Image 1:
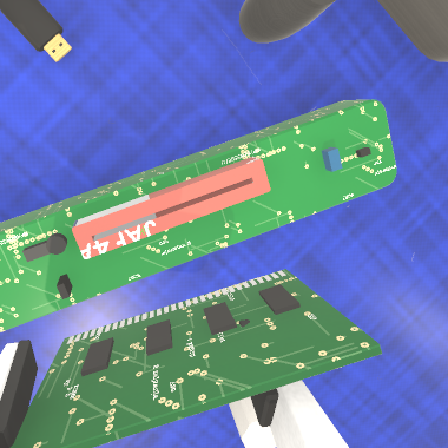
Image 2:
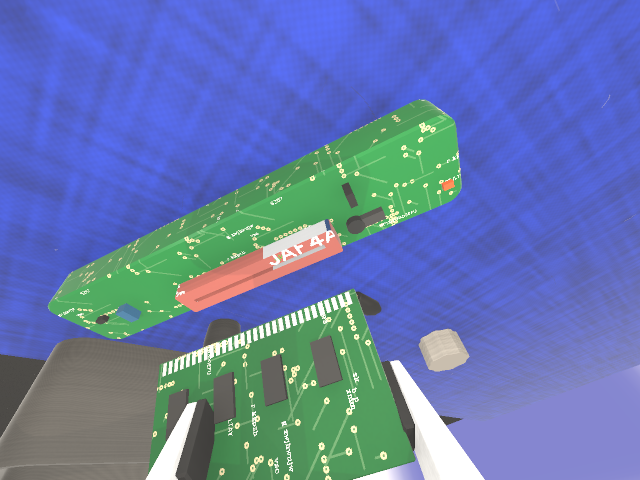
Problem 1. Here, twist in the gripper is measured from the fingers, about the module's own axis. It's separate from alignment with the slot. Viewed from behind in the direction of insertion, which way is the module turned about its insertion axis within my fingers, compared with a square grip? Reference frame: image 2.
Anticlockwise

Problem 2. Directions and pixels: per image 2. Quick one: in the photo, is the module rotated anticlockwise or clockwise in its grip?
It's rotated anticlockwise in its grip.

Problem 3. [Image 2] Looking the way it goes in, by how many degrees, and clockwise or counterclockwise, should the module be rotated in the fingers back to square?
It should be rotated 14° clockwise back to square.

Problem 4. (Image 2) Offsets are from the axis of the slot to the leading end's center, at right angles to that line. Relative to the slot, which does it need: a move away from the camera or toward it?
away

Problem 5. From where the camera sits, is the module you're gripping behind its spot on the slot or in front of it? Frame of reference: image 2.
In front

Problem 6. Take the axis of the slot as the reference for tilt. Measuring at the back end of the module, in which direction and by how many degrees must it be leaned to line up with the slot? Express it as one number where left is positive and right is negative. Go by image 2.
+8°

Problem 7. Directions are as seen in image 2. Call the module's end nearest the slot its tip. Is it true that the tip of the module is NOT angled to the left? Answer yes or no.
no

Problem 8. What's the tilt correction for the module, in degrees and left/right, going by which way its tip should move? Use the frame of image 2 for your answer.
8° right

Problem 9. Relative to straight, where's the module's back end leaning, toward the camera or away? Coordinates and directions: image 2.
It's leaning away from the camera.

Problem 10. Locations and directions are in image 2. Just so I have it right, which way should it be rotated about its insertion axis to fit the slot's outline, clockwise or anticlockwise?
Anticlockwise

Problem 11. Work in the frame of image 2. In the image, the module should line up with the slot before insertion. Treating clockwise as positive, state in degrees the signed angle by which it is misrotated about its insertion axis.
+3°

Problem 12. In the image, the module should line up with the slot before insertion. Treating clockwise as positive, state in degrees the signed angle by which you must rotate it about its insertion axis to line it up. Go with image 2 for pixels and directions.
-3°
